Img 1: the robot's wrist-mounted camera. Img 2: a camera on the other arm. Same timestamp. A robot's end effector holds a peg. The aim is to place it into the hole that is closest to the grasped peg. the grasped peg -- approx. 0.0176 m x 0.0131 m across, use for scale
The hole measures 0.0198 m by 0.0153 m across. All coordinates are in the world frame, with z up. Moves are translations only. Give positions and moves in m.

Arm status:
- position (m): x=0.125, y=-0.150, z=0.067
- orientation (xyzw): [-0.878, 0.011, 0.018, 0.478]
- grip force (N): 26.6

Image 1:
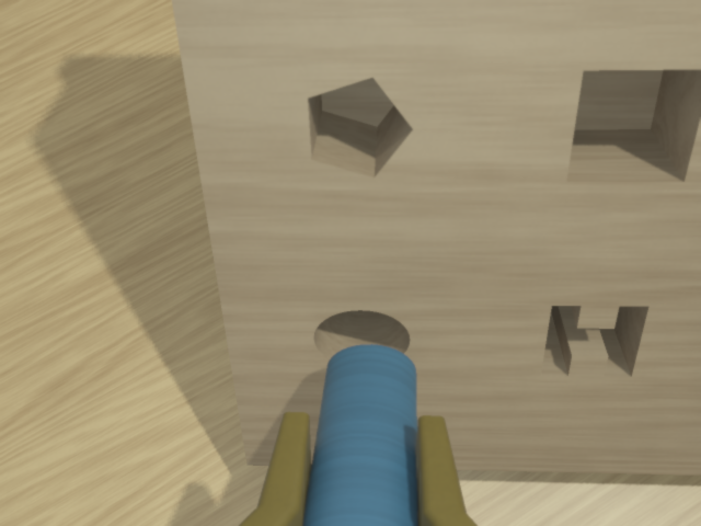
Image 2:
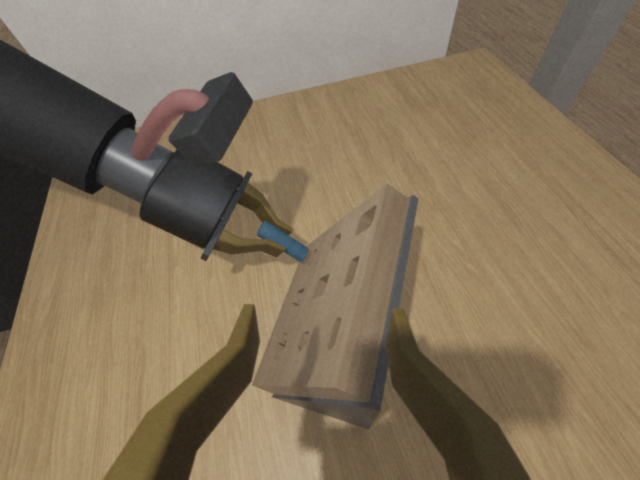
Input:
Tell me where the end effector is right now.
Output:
x=0.125, y=-0.150, z=0.067
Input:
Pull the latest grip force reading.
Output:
26.6 N
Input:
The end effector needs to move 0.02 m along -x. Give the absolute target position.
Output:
x=0.105, y=-0.150, z=0.067
